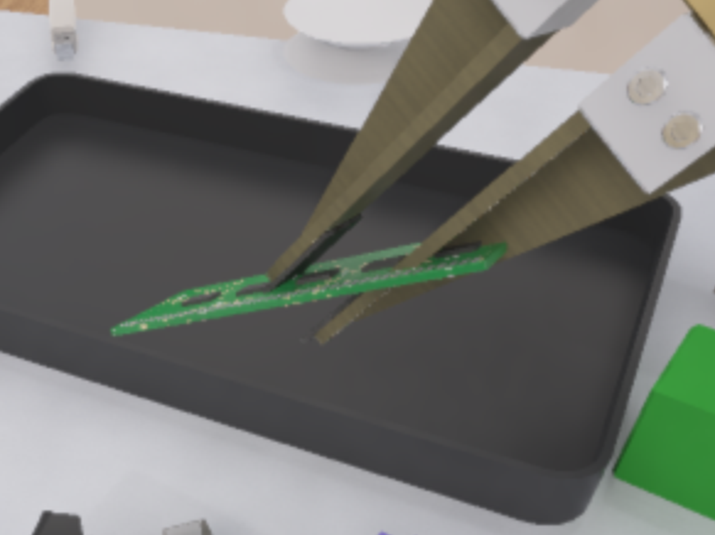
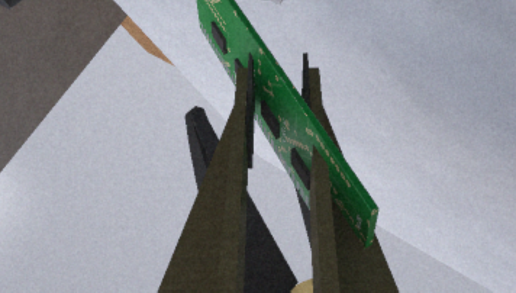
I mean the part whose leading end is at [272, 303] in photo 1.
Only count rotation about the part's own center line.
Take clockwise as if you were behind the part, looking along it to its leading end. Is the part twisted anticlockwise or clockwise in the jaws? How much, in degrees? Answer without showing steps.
29° anticlockwise

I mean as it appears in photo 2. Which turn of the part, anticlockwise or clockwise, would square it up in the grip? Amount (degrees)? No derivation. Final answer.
29° clockwise

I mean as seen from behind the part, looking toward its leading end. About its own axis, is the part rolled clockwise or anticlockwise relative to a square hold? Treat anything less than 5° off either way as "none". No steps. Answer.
anticlockwise
